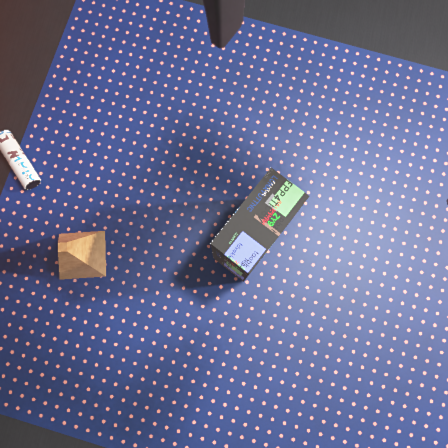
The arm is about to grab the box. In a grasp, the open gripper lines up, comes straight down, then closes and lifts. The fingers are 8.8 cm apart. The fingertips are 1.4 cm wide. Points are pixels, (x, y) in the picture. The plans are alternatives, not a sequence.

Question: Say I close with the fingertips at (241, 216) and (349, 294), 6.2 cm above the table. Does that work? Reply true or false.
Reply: false

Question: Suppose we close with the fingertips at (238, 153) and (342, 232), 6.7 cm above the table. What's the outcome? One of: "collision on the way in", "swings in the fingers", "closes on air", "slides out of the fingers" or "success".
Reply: success

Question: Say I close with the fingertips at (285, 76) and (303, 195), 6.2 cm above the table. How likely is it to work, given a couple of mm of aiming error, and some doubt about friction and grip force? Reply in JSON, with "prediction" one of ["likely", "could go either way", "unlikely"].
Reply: {"prediction": "unlikely"}

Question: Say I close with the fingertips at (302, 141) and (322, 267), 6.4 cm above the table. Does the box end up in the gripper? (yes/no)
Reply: no

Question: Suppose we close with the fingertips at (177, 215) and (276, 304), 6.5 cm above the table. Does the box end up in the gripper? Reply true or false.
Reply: true

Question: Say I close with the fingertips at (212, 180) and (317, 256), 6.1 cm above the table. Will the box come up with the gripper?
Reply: Yes.

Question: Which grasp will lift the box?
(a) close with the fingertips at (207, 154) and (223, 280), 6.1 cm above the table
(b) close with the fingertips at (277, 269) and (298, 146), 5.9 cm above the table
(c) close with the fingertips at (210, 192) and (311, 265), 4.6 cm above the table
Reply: (c)

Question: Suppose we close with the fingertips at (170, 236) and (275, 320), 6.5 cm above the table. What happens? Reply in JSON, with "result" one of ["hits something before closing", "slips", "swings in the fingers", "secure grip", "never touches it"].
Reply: {"result": "never touches it"}
